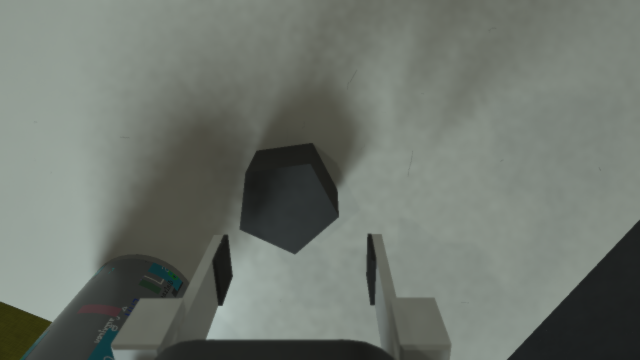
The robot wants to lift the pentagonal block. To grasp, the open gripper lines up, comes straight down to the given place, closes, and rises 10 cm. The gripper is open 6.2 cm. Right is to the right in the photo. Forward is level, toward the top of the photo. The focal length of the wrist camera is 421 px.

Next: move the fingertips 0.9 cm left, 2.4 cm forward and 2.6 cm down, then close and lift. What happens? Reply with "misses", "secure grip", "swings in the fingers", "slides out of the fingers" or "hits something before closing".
secure grip

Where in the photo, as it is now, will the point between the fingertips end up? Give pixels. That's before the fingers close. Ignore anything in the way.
(281, 184)
